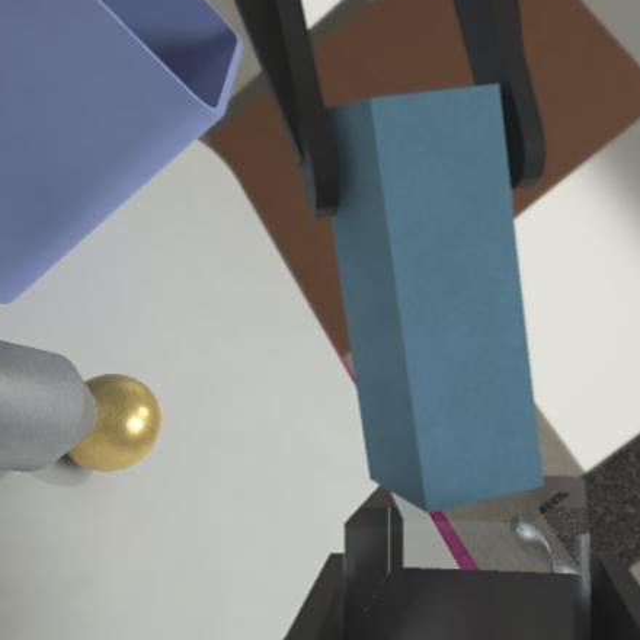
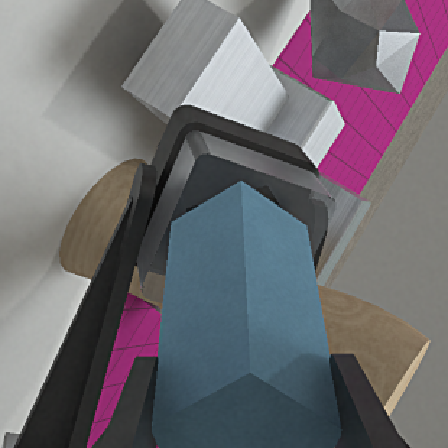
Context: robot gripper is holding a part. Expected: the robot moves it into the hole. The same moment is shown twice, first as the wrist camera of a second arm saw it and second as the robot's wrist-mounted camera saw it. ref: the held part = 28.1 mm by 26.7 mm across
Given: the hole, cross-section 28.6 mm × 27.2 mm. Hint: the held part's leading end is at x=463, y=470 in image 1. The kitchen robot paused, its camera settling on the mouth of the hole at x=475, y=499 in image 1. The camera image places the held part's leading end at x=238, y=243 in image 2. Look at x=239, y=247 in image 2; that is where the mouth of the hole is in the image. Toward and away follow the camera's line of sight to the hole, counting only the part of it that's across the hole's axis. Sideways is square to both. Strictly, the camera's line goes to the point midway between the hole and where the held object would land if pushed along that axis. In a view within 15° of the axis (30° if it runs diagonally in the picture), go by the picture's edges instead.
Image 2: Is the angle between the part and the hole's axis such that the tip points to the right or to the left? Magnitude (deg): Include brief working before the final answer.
Tip at x=238, y=243
50 mm back along its center line: x=244, y=418
If it were straight, that would be at x=297, y=378
The difference has a component of 65.5 px to the left
At about 6.55 px/mm, that's 65.5 / 6.55 = 10.0 mm
Its rear end leans asin(10.0 / 50) = 12° that way, so its tip points to the right
Answer: 12° right
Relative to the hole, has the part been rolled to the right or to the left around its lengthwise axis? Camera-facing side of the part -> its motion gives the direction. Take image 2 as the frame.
left
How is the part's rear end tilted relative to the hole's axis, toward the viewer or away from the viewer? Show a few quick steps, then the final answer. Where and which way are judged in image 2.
Tip at x=238, y=243
50 mm back along its center line: x=244, y=418
If it were straight, that would be at x=297, y=378
The difference has a component of 18.7 px away from the viewer
At about 5.56 px/mm, that's 18.7 / 5.56 = 3.4 mm
Its rear end leans asin(3.4 / 50) = 4° that way, so its tip points toward the viewer
Answer: away
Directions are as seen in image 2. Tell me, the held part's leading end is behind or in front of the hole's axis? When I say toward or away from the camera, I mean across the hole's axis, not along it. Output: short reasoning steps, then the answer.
Image 2: tip at x=238, y=243, hole at x=239, y=247
Image 1: tip at x=463, y=470, hole at x=475, y=499
Let g be the gap along the axis, d the offset away from image 2's camera, and s the offset to the right in image 2
s ≈ 0.1 mm
In image 2 it looks -1.0 mm out along the axis: 0.45 g + 0.89 d = -1.0
In image 1 it looks 4.4 mm out along the axis: 0.97 g - 0.19 d + 0.15 s = 4.4
Solving: g = 3.9 mm, d = -3.1 mm
Answer: in front
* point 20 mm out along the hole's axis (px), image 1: x=475, y=367
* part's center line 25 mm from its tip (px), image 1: x=443, y=312
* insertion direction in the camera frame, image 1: [0.01, 1.00, -0.01]
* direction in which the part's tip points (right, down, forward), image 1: [0.12, 0.98, 0.17]
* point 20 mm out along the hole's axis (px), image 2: x=258, y=291
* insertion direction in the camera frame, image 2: [-0.18, -0.24, 0.95]
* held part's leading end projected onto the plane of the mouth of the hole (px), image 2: x=234, y=235
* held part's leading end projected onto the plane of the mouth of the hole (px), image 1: x=464, y=495
